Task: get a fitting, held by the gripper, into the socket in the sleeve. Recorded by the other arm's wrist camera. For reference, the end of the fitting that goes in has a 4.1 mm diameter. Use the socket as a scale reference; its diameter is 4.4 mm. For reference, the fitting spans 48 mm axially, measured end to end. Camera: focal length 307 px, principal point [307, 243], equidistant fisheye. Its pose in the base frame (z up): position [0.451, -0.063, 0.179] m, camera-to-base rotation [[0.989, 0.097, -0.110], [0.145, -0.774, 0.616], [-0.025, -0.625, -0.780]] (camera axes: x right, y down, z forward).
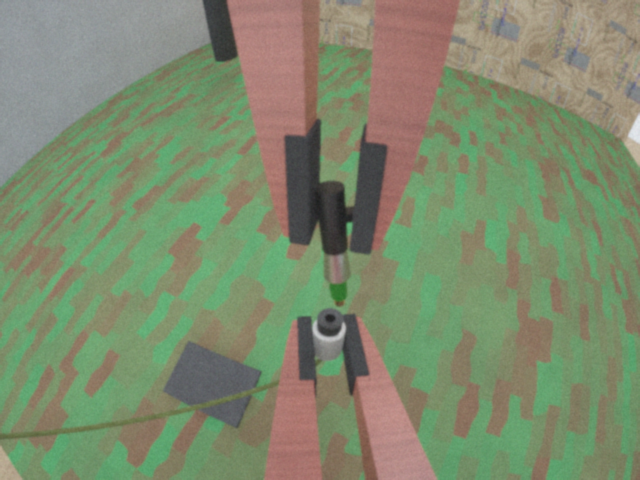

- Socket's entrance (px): [330, 318]
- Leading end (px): [339, 303]
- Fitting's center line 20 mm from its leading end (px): [336, 263]
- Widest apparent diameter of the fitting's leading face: 11 px
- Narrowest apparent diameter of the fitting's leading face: 8 px
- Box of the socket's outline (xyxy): [324, 313, 335, 322]
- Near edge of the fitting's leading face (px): [339, 307]
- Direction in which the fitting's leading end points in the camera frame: [0.12, 0.80, 0.59]
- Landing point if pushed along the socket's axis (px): [337, 317]
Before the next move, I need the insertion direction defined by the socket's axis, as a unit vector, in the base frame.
[0.00, -0.22, -0.98]
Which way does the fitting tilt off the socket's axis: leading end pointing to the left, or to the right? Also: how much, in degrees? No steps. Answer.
8° right
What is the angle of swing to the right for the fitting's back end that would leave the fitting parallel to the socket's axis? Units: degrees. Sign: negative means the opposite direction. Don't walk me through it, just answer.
8
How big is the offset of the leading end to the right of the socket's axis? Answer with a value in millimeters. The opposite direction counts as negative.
3
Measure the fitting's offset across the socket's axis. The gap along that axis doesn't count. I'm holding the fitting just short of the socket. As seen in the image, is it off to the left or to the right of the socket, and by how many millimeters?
To the right, 3 mm
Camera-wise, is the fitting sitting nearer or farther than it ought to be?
farther
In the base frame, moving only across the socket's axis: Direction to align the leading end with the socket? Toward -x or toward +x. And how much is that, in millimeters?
3 mm -x
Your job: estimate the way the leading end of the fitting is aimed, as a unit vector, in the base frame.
[0.13, -0.23, -0.96]
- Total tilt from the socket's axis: 8°
